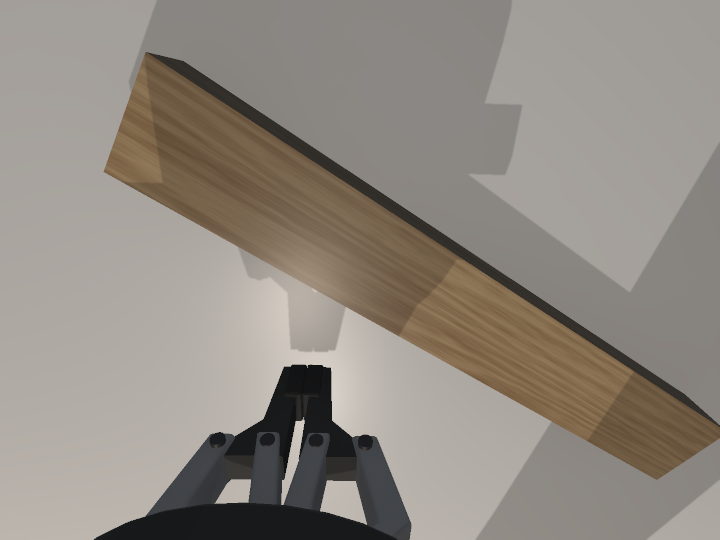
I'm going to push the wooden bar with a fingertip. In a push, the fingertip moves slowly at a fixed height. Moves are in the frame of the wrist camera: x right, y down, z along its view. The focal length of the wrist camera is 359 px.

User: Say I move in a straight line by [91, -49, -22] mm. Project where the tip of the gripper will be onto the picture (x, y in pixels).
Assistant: [561, 255]

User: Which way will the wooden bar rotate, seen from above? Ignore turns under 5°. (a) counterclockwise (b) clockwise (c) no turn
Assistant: b
